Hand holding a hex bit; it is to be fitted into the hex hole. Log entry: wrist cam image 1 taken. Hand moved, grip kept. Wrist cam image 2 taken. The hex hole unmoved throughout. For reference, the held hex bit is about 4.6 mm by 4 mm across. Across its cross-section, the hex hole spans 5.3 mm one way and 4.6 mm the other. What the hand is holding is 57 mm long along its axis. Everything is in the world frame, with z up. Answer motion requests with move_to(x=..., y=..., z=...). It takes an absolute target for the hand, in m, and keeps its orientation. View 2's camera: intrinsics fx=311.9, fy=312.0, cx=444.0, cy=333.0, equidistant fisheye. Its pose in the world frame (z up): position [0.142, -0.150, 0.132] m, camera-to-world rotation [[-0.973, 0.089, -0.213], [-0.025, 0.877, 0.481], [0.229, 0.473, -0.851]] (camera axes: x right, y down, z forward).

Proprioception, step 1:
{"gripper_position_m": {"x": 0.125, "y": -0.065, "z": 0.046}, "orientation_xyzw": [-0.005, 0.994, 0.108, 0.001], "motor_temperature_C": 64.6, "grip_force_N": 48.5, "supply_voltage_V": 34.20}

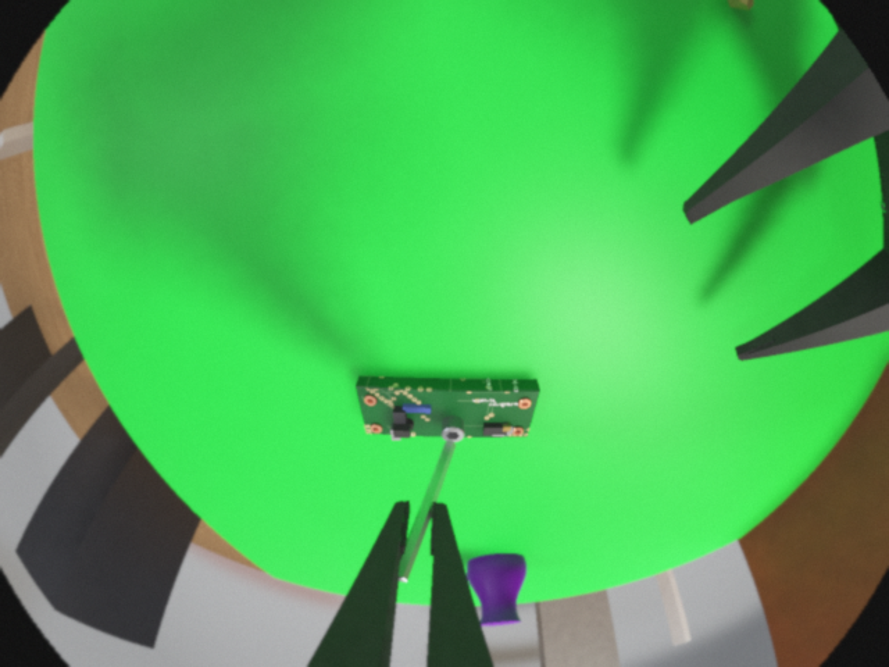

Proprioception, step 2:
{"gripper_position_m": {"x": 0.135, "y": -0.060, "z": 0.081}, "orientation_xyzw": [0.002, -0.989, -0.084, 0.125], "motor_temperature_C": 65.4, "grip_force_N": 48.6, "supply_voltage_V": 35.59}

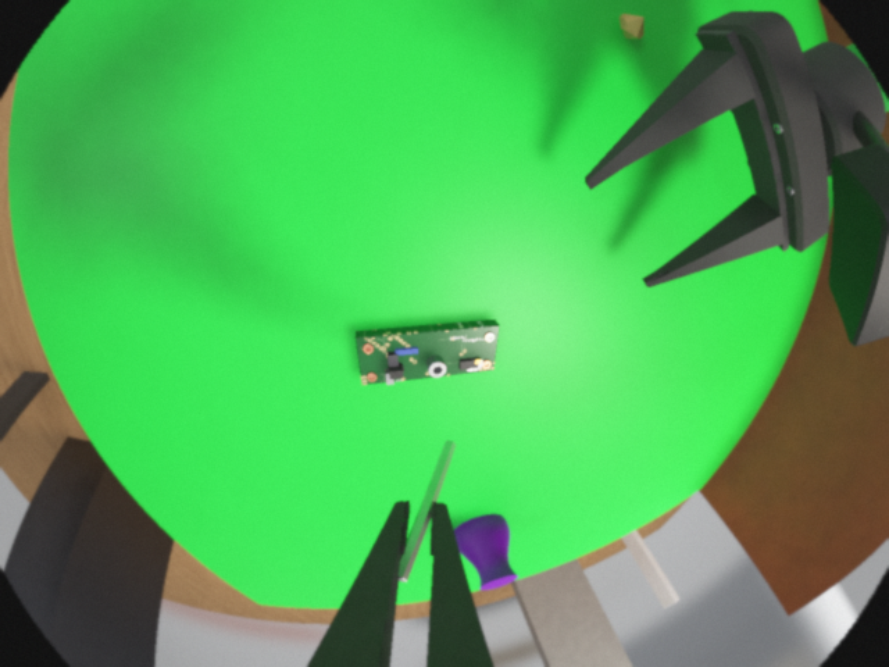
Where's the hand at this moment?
{"x": 0.135, "y": -0.060, "z": 0.081}
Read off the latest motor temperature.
65.4 C
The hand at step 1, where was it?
{"x": 0.125, "y": -0.065, "z": 0.046}
